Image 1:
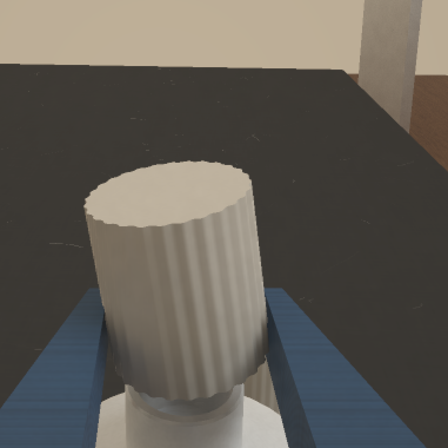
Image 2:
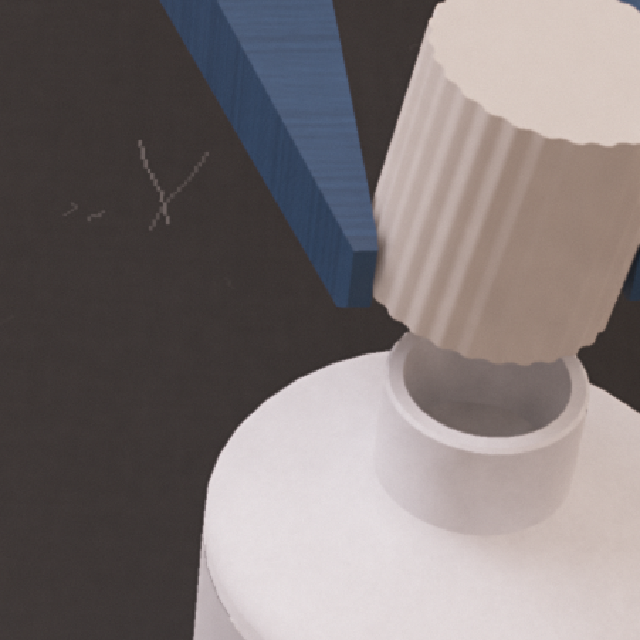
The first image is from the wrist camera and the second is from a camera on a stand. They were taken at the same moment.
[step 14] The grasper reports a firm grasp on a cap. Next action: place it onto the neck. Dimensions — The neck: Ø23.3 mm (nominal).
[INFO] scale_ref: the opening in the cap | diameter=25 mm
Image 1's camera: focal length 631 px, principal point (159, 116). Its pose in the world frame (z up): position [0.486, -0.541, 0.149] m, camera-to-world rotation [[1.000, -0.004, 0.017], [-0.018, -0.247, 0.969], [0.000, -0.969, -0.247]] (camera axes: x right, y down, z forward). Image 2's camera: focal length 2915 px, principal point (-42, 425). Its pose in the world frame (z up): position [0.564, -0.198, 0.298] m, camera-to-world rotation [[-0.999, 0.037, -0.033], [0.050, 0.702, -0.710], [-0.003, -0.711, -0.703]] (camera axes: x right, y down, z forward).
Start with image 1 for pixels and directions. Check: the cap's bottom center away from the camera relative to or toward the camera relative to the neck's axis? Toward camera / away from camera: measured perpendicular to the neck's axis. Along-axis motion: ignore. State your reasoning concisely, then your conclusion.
Image 1: bottom at (190, 346), neck at (184, 381)
Image 2: bottom at (484, 276), neck at (487, 378)
Let g be the gap along the axis, d the offset away from image 1's camera, and s the offset to the right in image 1
s ≈ 1.1 mm
In image 1 it looks 6.1 mm out along the axis: 0.8 g + 0.6 d = 6.1
In image 2 it looks 11.2 mm out along the axis: 0.73 g - 0.66 d - 0.15 s = 11.2
Solving: g = 11.2 mm, d = -4.8 mm
Answer: toward
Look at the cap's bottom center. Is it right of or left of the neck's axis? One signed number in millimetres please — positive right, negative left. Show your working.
Bottom at (190, 346), neck at (184, 381)
Gap along the axis ≈ 11.2 mm
Pushed straight on, it lands at (190, 398)
Its miss has a component of 5.9 px right
Scale that way ≈ 5.22 px/mm
Offset = 5.9 / 5.22 = 1.1 mm
Answer: +1.1
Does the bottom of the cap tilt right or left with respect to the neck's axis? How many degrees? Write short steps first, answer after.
Bottom at (190, 346)
30 mm back along its center line: (167, 194)
If it were straight, that would be at (192, 192)
The difference has a component of 25.1 px left
At about 5.82 px/mm, that's 25.1 / 5.82 = 4.3 mm
Its upper end leans asin(4.3 / 30) = 8° that way, so its bottom points right
Answer: right, 8°
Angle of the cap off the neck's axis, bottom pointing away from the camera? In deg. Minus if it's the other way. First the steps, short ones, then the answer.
If it were straight, the cap would be seen about 56° from end-on
It's seen about 56° from end-on
Its upper end leans 56 - 56 = 0°
Answer: 0
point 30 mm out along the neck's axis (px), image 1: (185, 240)
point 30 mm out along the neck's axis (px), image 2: (522, 175)
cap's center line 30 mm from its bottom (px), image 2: (560, 63)
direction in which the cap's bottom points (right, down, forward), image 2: [-0.14, 0.71, 0.69]
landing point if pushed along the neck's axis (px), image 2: (472, 349)
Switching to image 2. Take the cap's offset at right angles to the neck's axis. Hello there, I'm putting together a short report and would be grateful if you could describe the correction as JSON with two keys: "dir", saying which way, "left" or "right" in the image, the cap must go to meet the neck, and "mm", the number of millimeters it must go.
{"dir": "right", "mm": 2.2}
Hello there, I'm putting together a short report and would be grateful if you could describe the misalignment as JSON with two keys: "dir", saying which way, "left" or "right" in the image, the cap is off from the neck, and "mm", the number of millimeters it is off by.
{"dir": "left", "mm": 2.2}
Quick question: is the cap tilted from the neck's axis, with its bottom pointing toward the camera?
yes
